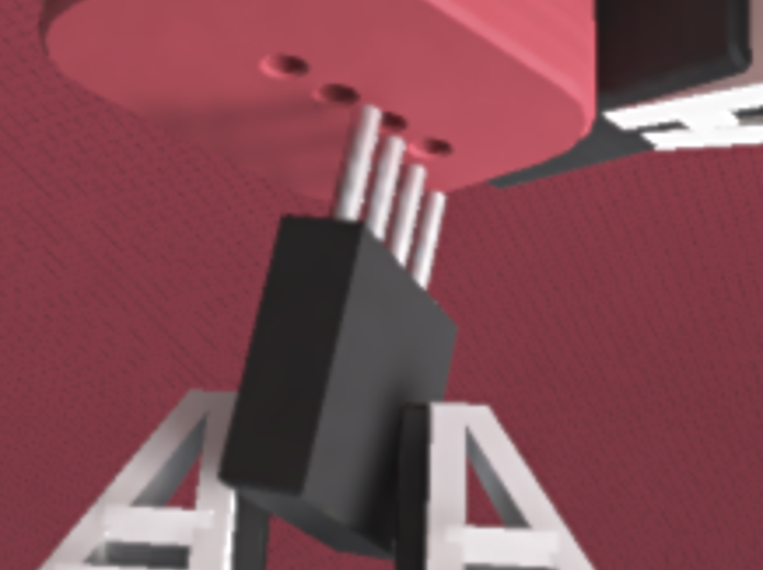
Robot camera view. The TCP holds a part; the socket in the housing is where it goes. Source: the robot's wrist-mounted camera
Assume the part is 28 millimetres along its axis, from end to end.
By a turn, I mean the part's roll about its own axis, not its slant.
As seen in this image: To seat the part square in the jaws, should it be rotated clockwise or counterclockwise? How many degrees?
19° clockwise
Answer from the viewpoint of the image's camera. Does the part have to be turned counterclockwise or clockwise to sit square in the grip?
Clockwise
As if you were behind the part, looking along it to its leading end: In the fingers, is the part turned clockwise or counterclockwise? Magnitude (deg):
19° counterclockwise
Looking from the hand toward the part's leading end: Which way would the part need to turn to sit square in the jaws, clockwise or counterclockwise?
Clockwise
